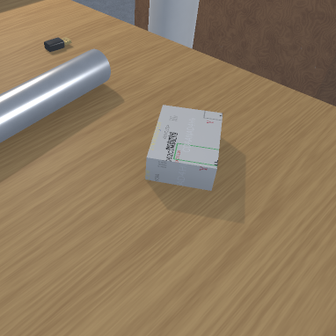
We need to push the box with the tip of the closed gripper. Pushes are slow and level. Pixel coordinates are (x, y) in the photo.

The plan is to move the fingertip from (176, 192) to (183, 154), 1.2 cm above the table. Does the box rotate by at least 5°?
No
